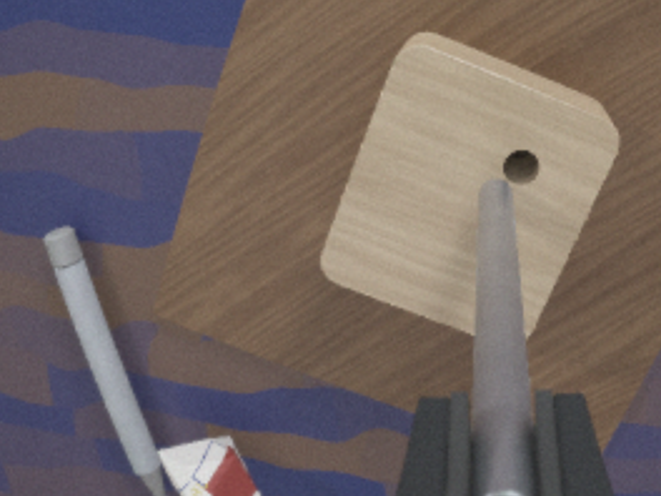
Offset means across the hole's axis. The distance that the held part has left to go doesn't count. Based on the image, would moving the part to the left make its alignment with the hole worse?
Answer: Yes
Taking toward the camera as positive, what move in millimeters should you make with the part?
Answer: 6 mm
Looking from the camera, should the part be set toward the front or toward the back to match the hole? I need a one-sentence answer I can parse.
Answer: It should be set toward the front.
